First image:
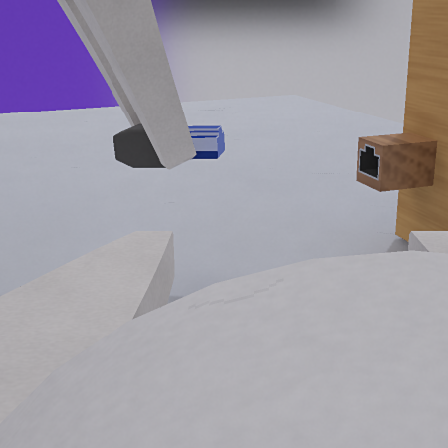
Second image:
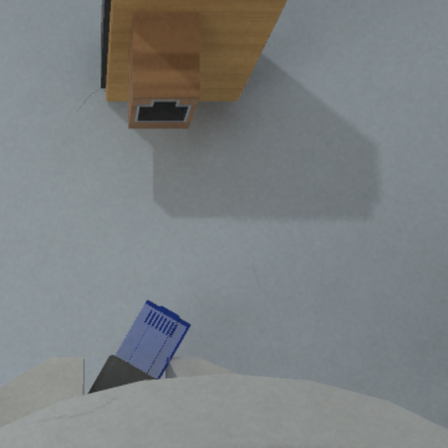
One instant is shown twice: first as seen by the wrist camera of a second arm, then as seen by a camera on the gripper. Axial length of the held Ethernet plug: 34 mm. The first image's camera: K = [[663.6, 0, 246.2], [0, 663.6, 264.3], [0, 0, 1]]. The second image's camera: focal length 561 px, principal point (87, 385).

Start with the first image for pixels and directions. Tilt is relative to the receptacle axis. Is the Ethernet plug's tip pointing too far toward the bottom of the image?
Yes
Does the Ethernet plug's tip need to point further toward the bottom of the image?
No
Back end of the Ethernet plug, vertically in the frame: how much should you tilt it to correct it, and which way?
4.8°, down
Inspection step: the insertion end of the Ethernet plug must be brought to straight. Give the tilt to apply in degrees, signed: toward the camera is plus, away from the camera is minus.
-29.6°
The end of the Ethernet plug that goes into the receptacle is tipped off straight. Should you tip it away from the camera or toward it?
away
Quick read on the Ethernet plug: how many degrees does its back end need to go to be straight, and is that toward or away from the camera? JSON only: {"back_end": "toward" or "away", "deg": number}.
{"back_end": "toward", "deg": 29.6}
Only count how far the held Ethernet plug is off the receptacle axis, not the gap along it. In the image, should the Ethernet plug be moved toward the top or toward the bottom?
Bottom
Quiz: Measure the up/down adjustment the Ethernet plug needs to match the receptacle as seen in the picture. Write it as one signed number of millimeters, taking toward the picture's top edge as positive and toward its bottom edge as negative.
-10.8 mm
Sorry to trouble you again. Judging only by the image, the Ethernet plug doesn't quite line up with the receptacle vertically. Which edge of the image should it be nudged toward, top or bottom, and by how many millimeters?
Bottom, 10.8 mm
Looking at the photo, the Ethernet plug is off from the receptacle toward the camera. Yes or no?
Yes
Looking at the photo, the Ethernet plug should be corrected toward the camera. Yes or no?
No
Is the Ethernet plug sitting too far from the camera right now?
No
